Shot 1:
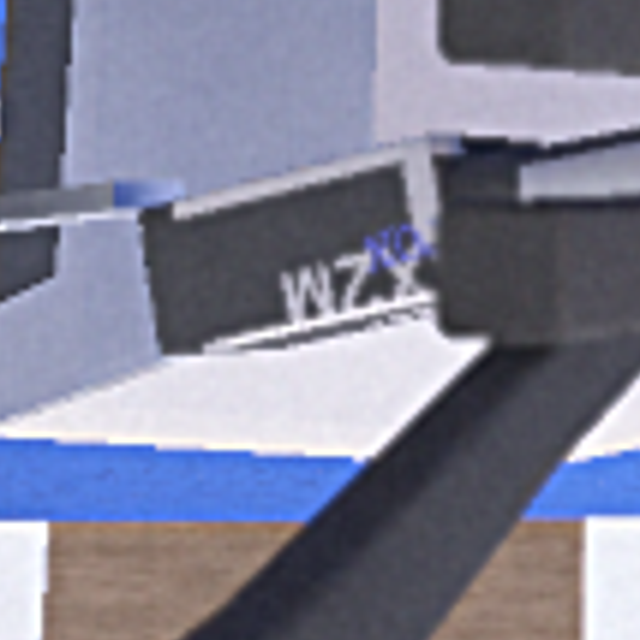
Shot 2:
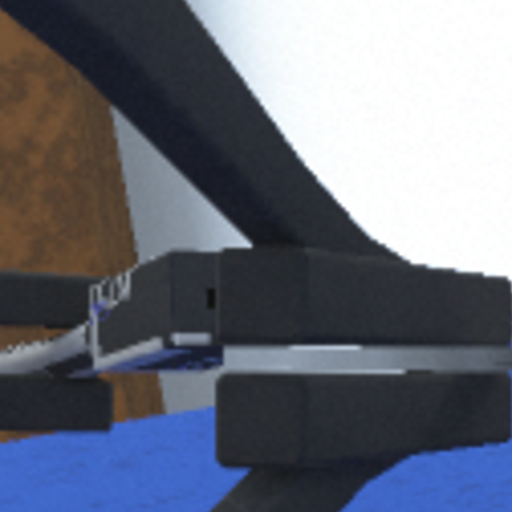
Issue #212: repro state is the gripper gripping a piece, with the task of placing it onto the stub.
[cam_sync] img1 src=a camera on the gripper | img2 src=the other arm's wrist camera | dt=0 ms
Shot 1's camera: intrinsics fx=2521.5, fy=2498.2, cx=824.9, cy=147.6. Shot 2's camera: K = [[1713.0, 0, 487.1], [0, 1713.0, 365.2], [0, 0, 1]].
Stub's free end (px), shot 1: (149, 195)
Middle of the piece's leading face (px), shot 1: (213, 281)
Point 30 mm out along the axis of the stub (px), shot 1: (478, 157)
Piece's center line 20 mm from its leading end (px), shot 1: (453, 222)
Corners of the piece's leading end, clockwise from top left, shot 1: (132, 208), (266, 211), (288, 348), (156, 357)
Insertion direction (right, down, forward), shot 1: [-0.84, 0.09, 0.53]
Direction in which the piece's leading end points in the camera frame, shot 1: [-0.89, 0.22, 0.39]
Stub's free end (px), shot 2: (249, 358)
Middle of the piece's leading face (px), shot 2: (235, 298)
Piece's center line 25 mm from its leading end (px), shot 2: (145, 330)
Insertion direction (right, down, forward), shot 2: [0.67, 0.01, -0.74]
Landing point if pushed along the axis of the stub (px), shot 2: (259, 297)
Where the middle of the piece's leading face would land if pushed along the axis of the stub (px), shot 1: (167, 285)

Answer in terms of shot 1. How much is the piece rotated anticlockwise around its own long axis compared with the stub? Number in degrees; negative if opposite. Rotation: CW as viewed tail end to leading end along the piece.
0.0

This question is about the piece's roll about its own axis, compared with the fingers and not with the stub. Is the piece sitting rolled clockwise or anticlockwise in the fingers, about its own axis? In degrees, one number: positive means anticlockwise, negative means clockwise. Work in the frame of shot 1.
-1.8

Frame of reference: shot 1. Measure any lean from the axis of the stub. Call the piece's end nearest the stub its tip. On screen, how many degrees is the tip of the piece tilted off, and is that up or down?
6.9°, down

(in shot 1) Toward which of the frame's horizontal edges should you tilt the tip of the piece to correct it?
Toward the top edge

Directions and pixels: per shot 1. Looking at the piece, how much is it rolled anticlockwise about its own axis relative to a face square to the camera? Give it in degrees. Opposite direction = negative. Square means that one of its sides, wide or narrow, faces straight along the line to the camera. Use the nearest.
-7.7

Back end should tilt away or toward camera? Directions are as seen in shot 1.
toward

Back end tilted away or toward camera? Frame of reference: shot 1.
away
